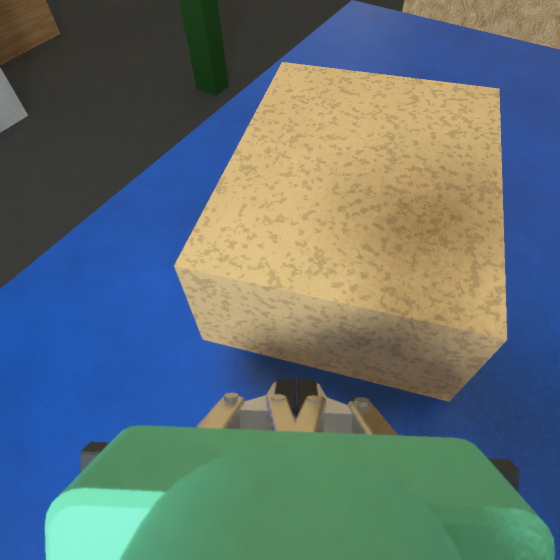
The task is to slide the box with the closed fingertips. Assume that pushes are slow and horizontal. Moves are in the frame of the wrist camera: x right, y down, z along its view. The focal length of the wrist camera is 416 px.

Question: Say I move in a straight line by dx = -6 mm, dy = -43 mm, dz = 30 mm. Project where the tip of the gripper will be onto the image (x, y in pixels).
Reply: (279, 285)

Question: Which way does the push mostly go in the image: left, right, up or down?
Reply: up

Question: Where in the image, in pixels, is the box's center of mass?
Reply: (355, 210)

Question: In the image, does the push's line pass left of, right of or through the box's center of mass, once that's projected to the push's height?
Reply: Left of it

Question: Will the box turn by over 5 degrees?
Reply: Yes

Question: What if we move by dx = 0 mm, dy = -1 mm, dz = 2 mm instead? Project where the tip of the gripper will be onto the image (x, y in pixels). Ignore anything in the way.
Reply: (295, 397)

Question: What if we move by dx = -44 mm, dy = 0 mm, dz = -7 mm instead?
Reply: (176, 405)
